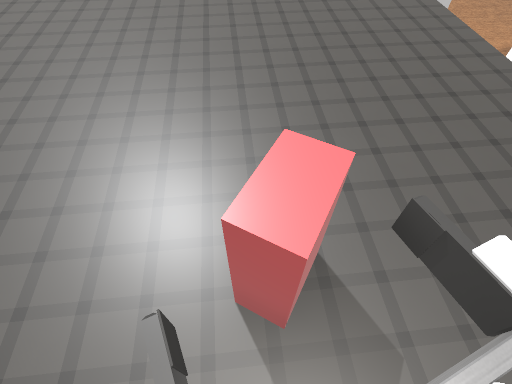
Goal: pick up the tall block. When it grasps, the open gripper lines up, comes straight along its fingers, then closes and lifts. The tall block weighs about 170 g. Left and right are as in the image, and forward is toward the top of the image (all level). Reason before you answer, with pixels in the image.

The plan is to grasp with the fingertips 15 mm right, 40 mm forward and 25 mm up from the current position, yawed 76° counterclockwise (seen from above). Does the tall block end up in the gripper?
Open fingertips: [300, 65] and [394, 243]
Their height above the table: 116 mm
Way in: clear.
Between the pads: nothing. They close 8 mm to the side of it.
Answer: No.
